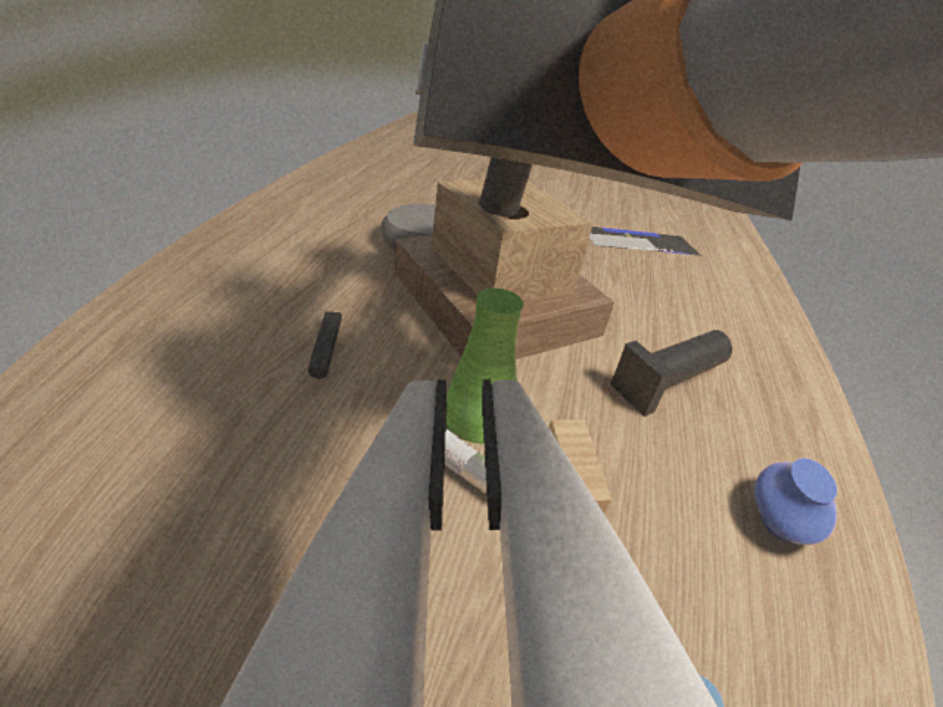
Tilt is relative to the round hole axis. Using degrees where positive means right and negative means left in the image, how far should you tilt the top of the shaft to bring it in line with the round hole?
-6.1°

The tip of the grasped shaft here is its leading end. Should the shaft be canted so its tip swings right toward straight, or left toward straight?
Right

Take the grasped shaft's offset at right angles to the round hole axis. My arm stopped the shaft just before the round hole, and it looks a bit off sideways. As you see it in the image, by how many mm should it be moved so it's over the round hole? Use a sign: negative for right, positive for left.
-4.5 mm

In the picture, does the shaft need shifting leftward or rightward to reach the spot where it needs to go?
It needs shifting rightward.

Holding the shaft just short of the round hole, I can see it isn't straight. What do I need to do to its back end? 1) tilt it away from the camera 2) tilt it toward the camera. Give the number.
1

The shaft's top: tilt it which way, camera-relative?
Away from the camera.
